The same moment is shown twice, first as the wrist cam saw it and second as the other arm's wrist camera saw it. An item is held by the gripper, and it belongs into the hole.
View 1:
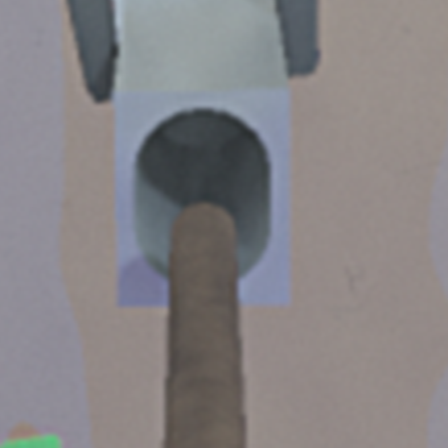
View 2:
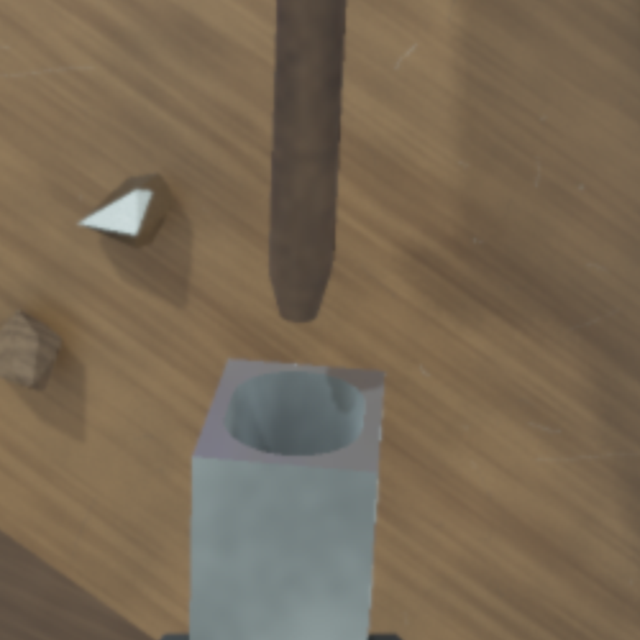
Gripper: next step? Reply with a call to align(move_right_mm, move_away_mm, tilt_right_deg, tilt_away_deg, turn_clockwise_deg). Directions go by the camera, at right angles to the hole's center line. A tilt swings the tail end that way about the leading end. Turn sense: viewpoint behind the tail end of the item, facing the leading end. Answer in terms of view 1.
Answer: align(0.0, 0.0, 0, 0, 0)
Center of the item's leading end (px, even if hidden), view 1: (203, 240)
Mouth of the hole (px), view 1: (202, 199)
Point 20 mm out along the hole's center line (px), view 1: (203, 298)
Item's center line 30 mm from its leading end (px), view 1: (204, 422)
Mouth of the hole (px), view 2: (296, 410)
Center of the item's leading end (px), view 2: (300, 309)
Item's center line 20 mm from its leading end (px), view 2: (309, 67)
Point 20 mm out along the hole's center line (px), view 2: (305, 179)
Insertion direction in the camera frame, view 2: [-0.03, 0.96, 0.27]
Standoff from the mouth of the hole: 9.0 mm
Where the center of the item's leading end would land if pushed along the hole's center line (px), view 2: (296, 410)
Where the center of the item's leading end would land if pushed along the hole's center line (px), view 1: (202, 199)
